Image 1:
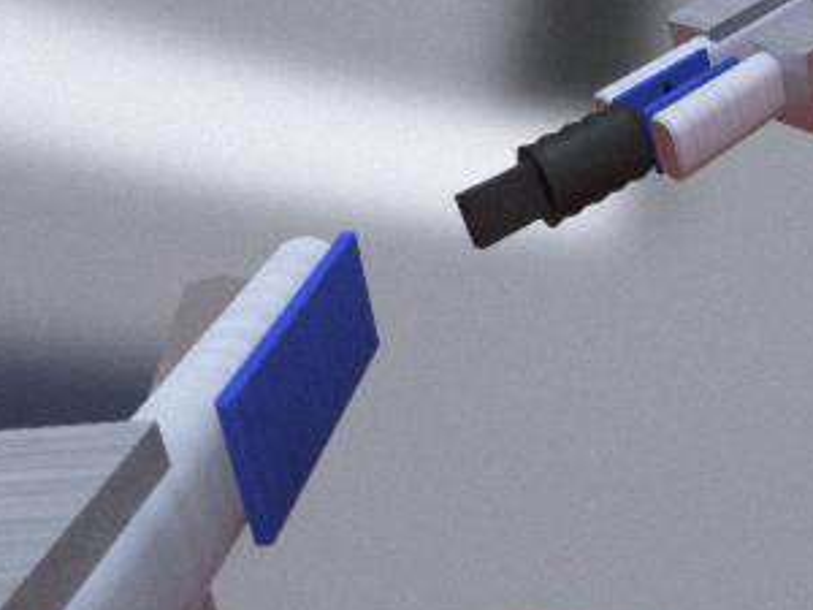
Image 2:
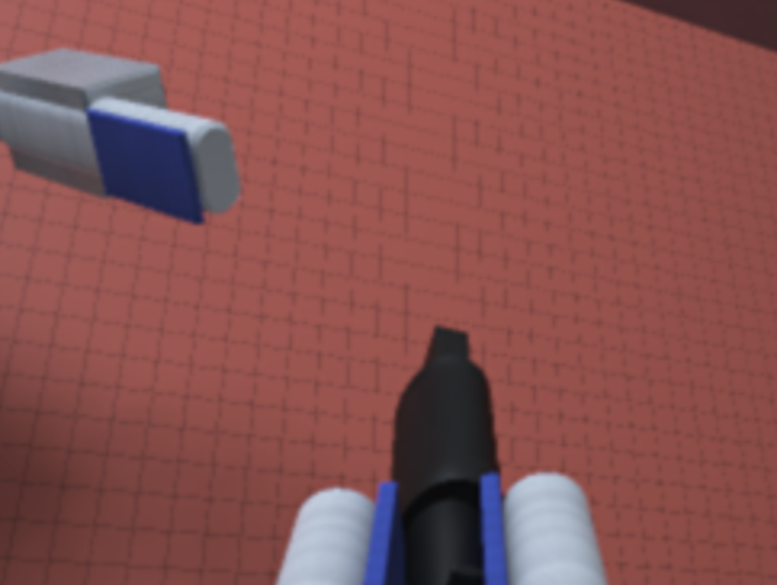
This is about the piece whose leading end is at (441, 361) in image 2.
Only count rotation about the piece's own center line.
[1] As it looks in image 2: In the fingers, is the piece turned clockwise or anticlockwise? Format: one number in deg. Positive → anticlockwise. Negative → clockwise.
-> -21
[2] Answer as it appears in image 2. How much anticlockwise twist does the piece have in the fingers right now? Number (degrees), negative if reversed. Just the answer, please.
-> -21
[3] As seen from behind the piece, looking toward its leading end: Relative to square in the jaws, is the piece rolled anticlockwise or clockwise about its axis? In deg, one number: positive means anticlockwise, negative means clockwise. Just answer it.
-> -21
